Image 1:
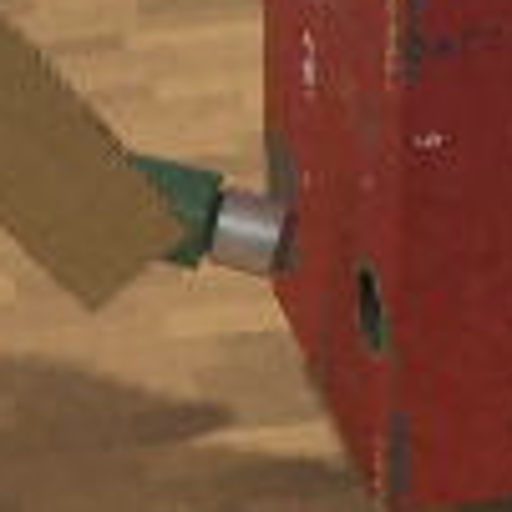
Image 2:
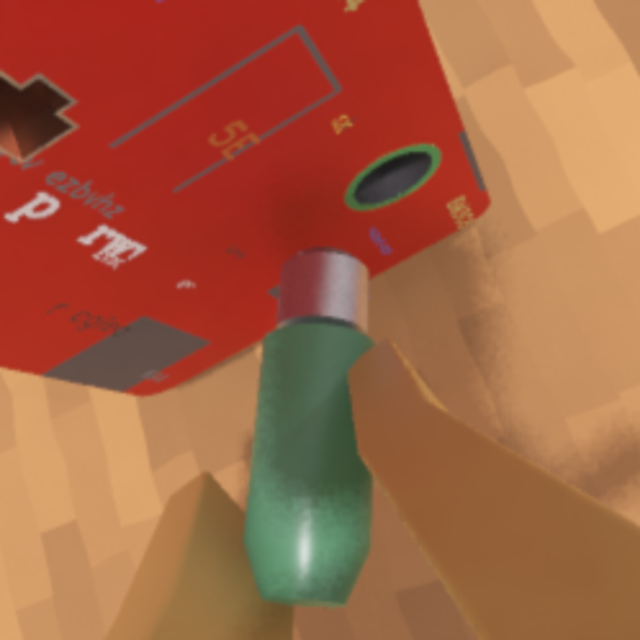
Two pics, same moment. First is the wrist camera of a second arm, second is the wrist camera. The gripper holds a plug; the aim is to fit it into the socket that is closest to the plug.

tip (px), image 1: (291, 243)
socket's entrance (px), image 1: (369, 310)
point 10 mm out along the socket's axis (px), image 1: (309, 319)
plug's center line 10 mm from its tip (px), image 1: (232, 228)
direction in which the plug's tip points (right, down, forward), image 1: [0.96, 0.26, 0.06]
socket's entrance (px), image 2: (393, 178)
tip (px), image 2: (325, 261)
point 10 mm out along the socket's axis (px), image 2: (420, 230)
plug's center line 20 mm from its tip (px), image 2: (317, 385)
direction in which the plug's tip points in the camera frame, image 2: [0.07, -0.90, 0.42]
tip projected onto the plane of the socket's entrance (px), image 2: (302, 213)
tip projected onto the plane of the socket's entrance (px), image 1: (344, 235)

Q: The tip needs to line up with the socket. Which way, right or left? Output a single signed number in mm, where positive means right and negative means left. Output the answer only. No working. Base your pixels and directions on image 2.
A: 15

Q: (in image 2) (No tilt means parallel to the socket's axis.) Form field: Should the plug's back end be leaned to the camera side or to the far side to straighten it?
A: The back end should be leaned 11° to the far side.

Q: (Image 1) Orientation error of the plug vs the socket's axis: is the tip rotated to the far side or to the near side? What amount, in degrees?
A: 14° to the near side

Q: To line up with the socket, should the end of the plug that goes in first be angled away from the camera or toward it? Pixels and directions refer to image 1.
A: away
